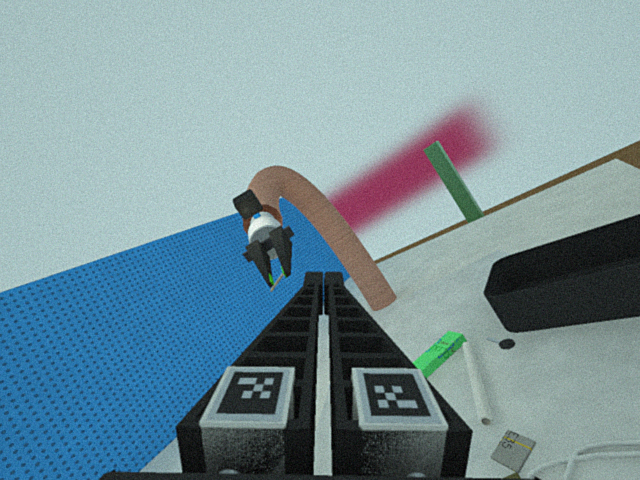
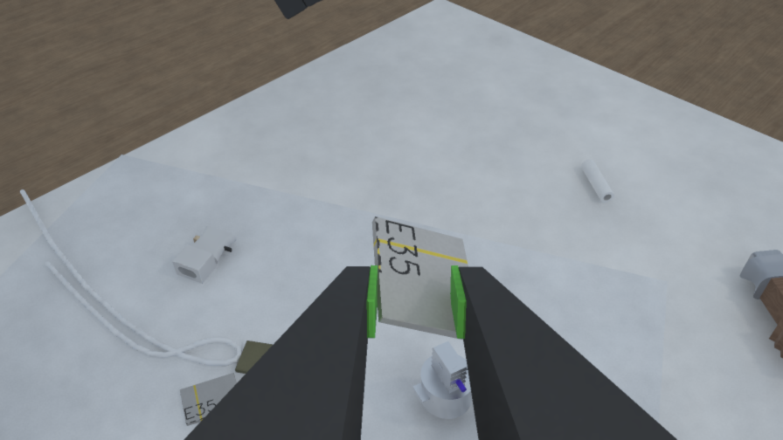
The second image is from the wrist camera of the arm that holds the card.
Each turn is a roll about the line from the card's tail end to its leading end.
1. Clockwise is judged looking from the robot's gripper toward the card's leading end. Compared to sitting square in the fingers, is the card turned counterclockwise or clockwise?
Clockwise
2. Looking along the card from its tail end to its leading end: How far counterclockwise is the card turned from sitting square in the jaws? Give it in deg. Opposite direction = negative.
-22
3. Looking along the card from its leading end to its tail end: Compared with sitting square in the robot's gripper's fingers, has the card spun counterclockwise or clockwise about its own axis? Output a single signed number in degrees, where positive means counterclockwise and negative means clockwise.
22
